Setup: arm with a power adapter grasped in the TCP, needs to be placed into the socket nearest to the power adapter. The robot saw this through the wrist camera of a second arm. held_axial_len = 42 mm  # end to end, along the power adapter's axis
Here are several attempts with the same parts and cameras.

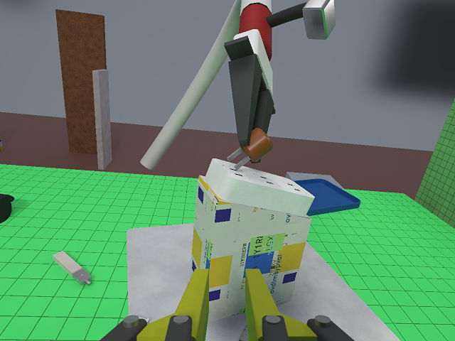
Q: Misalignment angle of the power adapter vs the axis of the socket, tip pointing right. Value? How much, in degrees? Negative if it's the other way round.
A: -29
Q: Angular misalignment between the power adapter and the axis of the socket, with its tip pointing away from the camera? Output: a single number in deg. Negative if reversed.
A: -15
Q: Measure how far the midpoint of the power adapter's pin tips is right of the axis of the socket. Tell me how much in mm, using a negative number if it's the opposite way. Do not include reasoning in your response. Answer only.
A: -6.7
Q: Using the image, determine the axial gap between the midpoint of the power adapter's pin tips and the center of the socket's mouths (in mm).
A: 4.2 mm

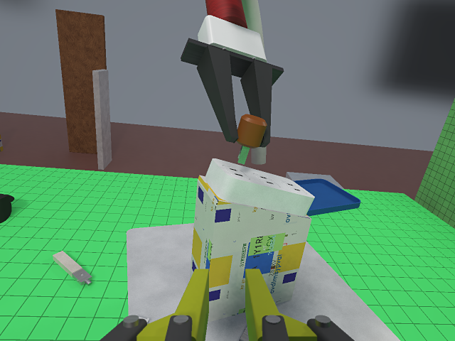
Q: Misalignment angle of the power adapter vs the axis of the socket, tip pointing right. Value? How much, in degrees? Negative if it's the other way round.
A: 4
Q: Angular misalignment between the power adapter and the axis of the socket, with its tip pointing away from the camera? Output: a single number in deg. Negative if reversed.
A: 8
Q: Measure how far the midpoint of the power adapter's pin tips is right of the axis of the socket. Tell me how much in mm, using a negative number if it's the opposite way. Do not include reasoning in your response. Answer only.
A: 0.2
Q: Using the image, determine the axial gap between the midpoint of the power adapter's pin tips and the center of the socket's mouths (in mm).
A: 11.4 mm
